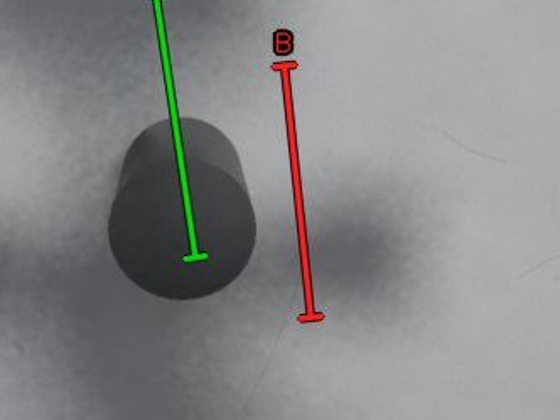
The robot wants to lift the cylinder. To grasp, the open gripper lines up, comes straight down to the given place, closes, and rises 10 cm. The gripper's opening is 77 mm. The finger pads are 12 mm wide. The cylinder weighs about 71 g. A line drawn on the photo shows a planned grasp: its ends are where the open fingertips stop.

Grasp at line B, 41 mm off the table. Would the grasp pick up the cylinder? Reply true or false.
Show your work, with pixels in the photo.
Open fingertips: [284, 65] and [310, 317]
Way in: clear.
Between the pads: nothing. They close 8 mm to the side of it.
Answer: false
